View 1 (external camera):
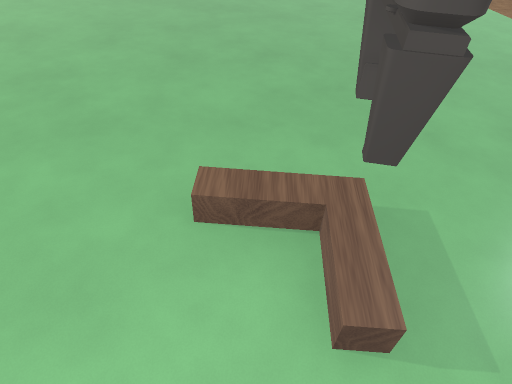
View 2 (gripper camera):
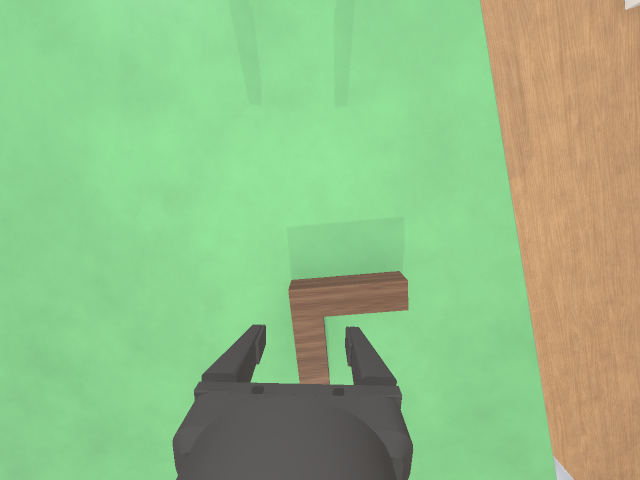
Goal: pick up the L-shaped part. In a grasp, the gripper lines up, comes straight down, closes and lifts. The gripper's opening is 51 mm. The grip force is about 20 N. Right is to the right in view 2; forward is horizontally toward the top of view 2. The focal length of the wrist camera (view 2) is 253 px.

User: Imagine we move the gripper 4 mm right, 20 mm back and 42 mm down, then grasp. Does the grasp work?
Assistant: No

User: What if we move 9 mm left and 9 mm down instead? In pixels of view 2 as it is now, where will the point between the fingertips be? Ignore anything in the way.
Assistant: (293, 327)

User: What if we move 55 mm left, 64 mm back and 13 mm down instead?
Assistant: (233, 401)
